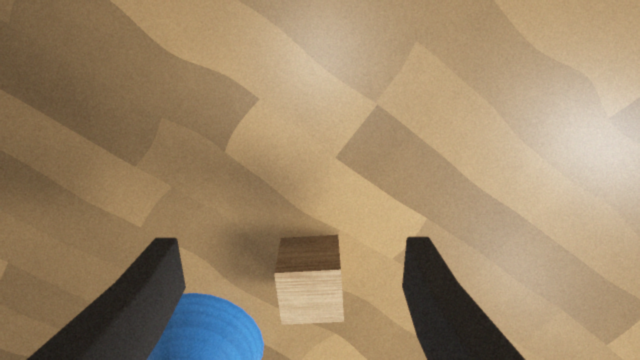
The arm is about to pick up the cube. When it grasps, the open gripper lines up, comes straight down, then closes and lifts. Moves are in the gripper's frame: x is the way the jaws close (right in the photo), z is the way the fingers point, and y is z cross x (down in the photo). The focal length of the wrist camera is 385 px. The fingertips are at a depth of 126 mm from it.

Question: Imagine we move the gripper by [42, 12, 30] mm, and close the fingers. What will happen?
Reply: A finger hits the cube on the way in.

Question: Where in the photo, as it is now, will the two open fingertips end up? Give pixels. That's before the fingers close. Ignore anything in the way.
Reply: [312, 244] and [491, 243]

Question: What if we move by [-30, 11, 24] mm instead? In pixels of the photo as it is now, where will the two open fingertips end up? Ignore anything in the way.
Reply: [130, 251] and [313, 250]

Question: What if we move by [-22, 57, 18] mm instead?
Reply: [163, 351] and [333, 350]

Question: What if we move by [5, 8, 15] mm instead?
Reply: [212, 258] and [407, 257]

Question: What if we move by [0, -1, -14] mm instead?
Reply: [165, 288] and [413, 287]
